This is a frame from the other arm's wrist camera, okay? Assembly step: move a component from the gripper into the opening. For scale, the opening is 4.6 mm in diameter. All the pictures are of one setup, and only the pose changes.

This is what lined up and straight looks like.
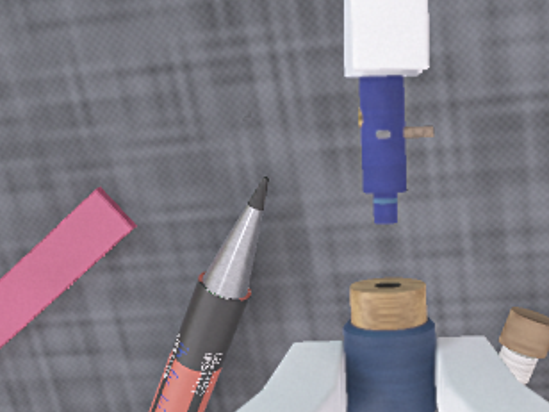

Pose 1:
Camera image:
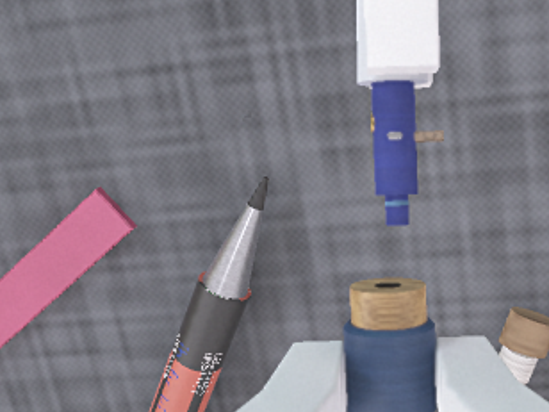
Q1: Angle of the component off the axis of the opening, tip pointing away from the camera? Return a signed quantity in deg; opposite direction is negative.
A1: -5

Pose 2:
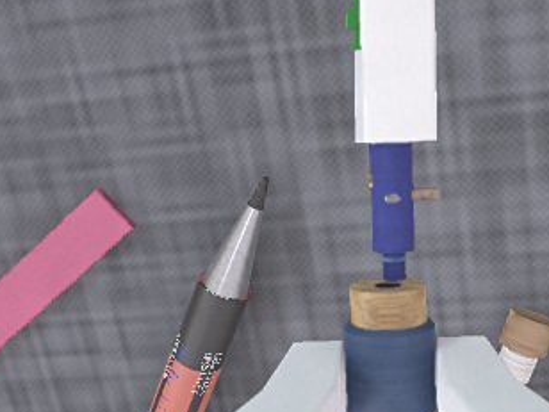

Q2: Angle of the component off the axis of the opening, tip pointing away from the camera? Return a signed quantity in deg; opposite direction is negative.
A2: 0
